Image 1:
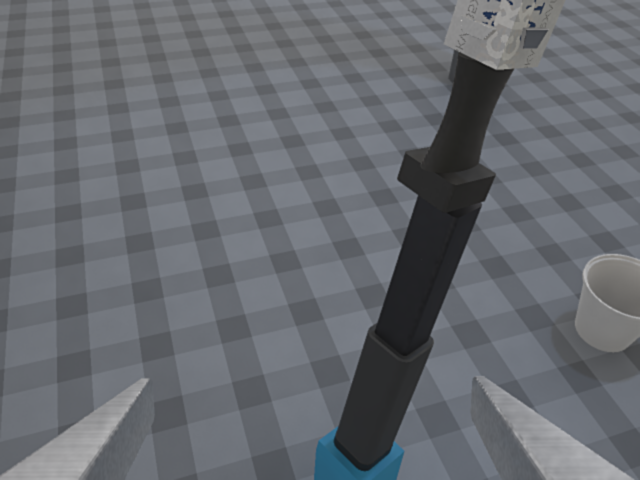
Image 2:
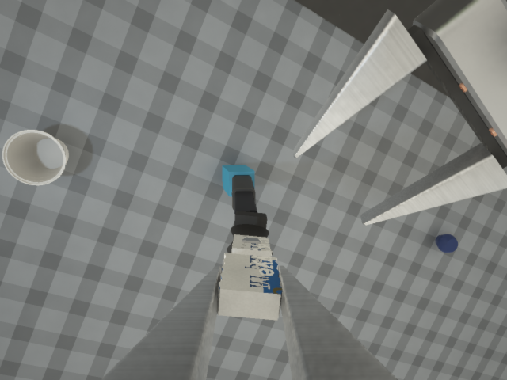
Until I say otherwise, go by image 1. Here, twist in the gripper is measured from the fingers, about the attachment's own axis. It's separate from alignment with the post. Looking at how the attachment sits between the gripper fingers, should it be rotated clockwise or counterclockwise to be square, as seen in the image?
Counterclockwise

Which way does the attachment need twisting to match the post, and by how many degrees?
Counterclockwise, 6.0°

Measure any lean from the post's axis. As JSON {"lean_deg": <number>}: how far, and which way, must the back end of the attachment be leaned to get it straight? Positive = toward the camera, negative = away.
{"lean_deg": 2.5}

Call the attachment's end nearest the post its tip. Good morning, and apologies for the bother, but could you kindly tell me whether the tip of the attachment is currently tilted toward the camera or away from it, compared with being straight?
Toward

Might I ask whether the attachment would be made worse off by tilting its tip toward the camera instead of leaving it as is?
Yes

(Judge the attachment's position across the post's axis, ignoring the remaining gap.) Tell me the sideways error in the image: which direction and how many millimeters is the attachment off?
Left, 3.4 mm

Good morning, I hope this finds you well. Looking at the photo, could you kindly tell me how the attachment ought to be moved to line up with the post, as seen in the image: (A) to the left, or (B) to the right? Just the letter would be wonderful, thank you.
B

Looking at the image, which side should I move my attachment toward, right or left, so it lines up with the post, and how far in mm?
Right, 3.4 mm
